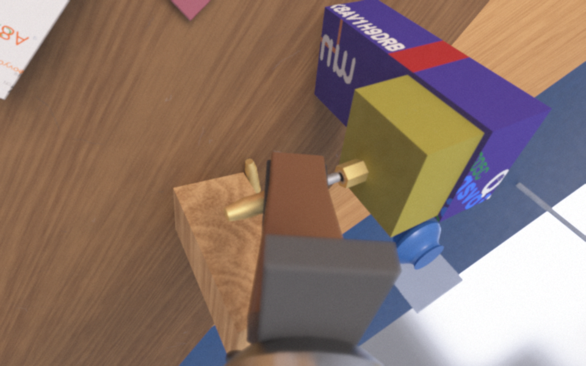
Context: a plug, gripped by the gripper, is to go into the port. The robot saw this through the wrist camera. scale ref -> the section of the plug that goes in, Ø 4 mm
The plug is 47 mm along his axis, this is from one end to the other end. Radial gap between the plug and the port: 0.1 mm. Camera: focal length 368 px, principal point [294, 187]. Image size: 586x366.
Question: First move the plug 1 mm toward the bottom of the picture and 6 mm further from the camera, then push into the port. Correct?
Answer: Not yet. Swing the plug's tail end 2 degrees further from the camera, pivoting on its tip. Then make that move, and push it straight in.
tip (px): [338, 176]
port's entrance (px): [341, 177]
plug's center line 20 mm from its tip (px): [294, 191]
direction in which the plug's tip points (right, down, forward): [0.87, -0.29, 0.40]
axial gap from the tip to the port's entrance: 5 mm
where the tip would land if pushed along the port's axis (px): [347, 173]
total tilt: 3 degrees
